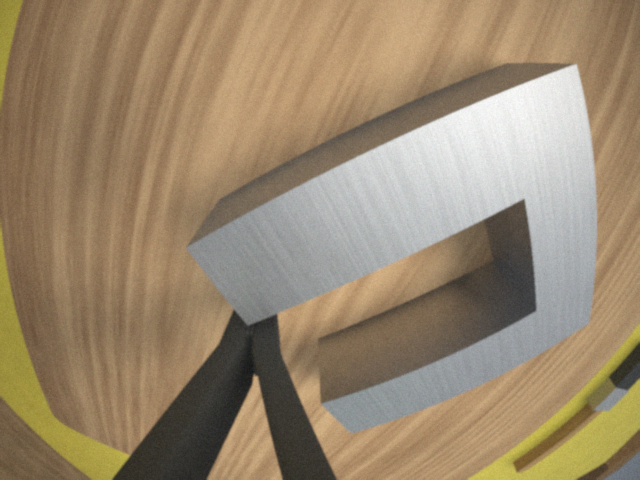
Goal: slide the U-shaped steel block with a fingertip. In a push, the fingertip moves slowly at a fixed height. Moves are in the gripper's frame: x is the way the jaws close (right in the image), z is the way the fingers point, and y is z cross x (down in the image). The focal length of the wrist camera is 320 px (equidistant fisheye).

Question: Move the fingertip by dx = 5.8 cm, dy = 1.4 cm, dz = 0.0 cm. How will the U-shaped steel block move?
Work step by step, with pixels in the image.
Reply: The push goes from (260, 318) to (439, 342).
In the image, it goes mostly right.
The center of mass is at (455, 261). Projected to the push's height, it's at (457, 265).
The push's line passes below the center of mass.
Pushing right, below the center of mass, turns it counterclockwise.
Answer: It slides, and turns counterclockwise by about 20° (seen from above).

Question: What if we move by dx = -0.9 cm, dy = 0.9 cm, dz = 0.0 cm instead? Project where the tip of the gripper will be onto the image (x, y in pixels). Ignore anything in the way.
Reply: (234, 338)

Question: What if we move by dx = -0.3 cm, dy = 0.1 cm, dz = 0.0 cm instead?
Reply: (252, 322)
